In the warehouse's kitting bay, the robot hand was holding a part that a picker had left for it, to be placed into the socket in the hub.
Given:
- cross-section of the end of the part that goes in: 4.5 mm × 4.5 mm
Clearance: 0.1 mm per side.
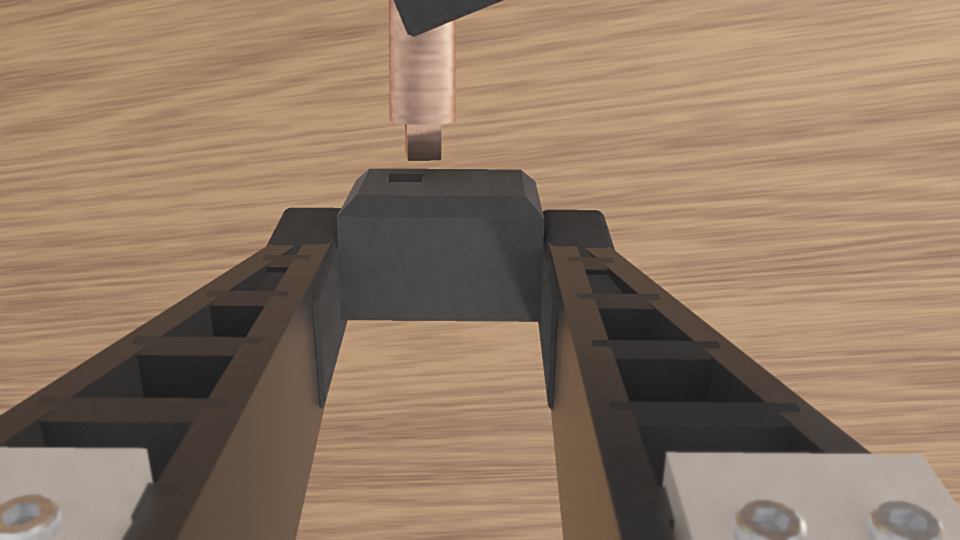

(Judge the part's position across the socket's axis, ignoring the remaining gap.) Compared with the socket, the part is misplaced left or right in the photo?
Right

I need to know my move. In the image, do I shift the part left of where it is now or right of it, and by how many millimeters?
Left of it, 2.5 mm

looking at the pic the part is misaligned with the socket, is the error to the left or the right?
to the right
